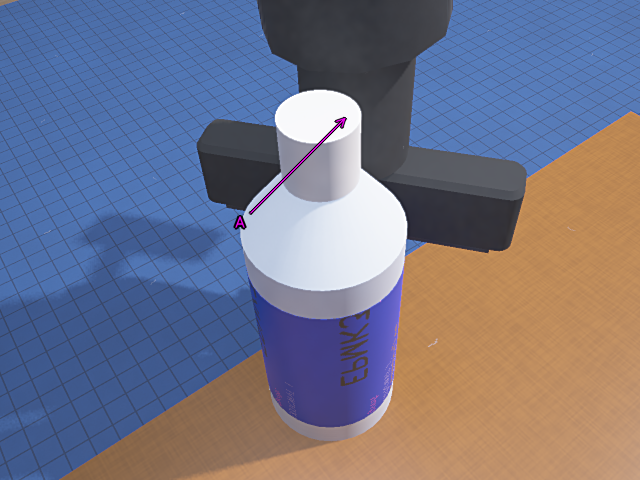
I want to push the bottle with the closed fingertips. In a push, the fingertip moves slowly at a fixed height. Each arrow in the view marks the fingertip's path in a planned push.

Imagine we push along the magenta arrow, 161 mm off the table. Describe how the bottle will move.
It starts to tip over.
